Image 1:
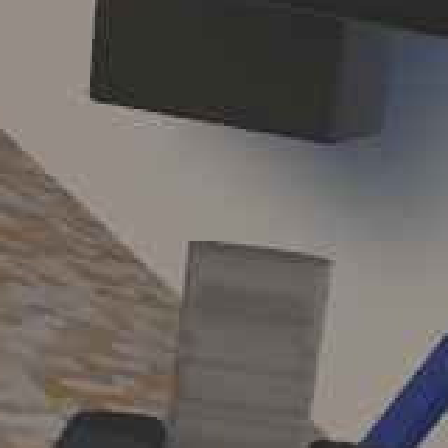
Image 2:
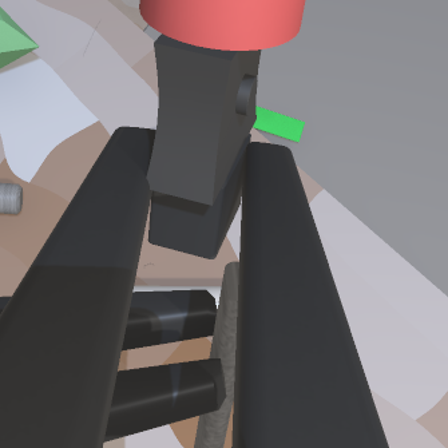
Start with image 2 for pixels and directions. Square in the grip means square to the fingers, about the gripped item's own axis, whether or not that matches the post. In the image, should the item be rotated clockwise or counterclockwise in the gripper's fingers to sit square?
counterclockwise

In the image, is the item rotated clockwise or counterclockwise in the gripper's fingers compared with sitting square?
clockwise

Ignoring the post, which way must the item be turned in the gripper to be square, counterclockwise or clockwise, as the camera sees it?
It must be turned counterclockwise in the gripper.

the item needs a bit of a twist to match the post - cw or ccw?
ccw

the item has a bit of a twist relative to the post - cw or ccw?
cw

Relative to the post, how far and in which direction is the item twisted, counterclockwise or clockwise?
It's twisted 20° clockwise.

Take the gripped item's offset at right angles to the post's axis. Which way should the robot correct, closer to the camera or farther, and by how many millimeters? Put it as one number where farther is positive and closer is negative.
-1 mm

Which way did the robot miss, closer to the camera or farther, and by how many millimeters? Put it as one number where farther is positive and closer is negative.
+1 mm

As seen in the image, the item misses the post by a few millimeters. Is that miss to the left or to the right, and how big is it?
To the left, 8 mm

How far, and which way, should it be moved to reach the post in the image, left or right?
8 mm right

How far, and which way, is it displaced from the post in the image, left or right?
8 mm left
